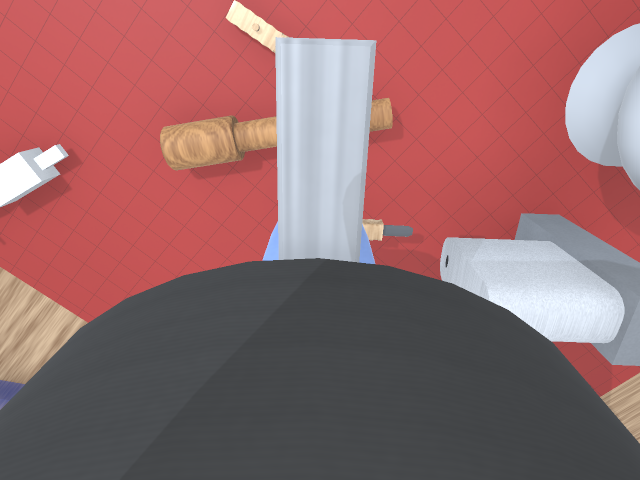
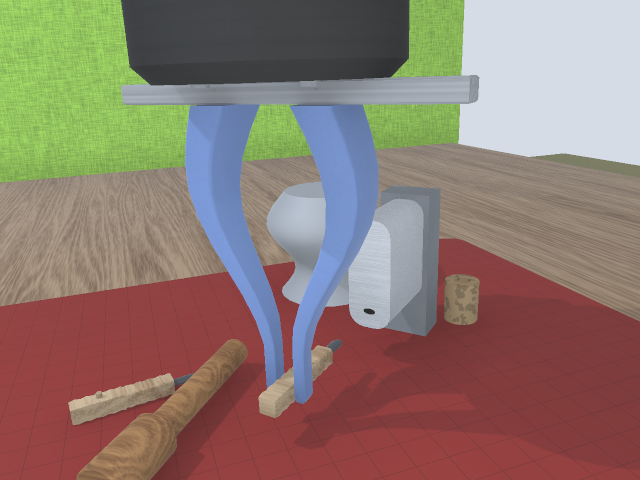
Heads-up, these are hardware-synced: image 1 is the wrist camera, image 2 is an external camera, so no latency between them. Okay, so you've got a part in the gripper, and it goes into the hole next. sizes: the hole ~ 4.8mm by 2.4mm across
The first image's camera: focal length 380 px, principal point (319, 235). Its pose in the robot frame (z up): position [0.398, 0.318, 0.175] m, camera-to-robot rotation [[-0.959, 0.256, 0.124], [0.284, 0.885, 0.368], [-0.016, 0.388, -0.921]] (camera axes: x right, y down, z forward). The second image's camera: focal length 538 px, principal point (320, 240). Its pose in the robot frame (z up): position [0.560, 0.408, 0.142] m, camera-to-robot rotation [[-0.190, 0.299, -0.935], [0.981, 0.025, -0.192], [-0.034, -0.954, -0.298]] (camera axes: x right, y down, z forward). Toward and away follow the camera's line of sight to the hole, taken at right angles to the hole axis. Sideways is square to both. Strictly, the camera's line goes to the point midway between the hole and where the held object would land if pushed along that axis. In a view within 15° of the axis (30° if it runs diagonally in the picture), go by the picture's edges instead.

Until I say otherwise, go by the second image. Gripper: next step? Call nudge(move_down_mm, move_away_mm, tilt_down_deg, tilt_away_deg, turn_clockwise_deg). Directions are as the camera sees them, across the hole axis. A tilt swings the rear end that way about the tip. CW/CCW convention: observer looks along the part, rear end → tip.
nudge(-0.4, -11.4, 0, -1, 0)
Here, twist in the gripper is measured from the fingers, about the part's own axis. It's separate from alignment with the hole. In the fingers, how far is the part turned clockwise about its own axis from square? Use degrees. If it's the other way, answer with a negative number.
0
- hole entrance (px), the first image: (446, 261)
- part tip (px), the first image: (412, 231)
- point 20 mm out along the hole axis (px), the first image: (390, 259)
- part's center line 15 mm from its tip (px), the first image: (371, 229)
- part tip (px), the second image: (339, 341)
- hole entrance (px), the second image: (369, 311)
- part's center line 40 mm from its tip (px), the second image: (278, 396)
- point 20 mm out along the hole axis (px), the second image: (345, 333)
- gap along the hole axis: 11.3 mm
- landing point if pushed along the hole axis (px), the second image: (352, 328)
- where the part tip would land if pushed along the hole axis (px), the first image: (443, 232)
